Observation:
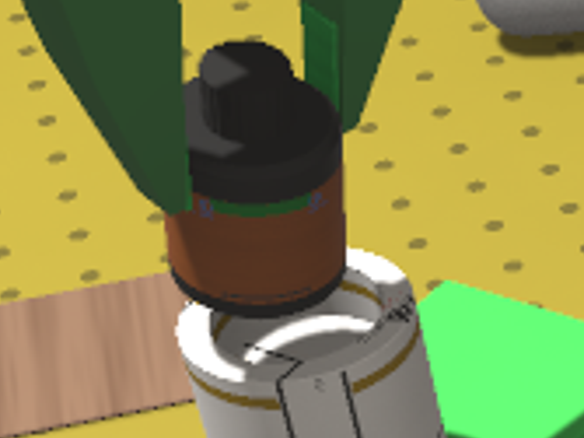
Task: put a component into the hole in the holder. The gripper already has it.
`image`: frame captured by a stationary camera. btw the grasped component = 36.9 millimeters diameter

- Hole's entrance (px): (295, 311)
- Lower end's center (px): (258, 268)
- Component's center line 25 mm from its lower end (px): (252, 175)
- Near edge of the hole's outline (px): (308, 360)
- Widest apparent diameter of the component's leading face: 158 px
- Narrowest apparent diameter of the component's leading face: 100 px
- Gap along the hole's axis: 13.9 mm
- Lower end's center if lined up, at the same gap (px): (282, 258)
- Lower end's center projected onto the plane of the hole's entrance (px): (272, 322)

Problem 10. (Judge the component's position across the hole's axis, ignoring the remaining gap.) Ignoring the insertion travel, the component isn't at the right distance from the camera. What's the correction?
Move it farther from the camera.

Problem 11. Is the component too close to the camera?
Yes.

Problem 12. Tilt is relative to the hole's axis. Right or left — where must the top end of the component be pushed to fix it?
It must be pushed to the left.

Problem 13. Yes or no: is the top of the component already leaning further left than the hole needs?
no

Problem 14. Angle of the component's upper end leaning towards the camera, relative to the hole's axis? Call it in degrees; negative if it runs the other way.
+8.0

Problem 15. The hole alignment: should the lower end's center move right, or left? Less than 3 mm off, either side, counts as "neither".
Right

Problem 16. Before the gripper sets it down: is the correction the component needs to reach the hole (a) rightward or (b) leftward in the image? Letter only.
a
